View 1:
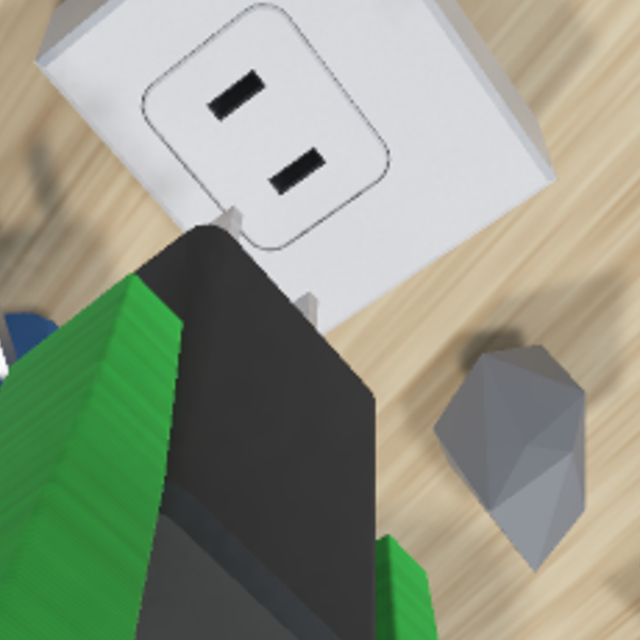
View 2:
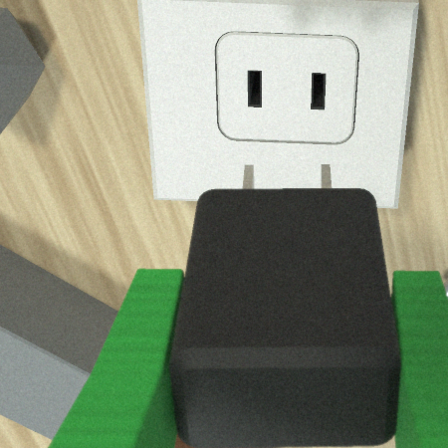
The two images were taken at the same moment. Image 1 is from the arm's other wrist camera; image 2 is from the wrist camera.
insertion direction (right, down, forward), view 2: [0.00, -0.64, 0.77]
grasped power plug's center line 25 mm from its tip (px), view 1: (238, 393)
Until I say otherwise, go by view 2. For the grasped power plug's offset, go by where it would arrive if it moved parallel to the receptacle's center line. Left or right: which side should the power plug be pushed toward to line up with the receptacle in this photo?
left
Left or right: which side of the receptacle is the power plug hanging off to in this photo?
right
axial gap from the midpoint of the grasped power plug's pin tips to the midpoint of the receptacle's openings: 3.80 cm
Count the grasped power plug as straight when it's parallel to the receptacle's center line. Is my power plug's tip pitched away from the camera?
Yes.
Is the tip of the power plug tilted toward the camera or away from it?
away
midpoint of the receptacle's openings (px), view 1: (267, 134)
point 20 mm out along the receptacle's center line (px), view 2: (283, 134)
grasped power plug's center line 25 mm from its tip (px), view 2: (287, 255)
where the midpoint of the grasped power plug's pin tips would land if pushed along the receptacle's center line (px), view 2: (293, 89)
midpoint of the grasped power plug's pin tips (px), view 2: (287, 180)
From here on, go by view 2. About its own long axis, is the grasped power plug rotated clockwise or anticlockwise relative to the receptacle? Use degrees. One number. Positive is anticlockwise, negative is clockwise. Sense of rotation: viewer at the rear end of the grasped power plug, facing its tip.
+2
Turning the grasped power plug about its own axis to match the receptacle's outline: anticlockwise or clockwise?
clockwise
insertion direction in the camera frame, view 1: [0.00, -0.64, 0.77]
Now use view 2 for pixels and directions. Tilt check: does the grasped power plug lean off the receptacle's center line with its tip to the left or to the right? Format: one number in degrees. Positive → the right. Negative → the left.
-1
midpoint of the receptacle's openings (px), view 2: (286, 90)
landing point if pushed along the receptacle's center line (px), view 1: (259, 126)
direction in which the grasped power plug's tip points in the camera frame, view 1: [0.05, -0.64, 0.77]
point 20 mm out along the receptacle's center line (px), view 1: (265, 203)
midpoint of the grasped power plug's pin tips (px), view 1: (254, 268)
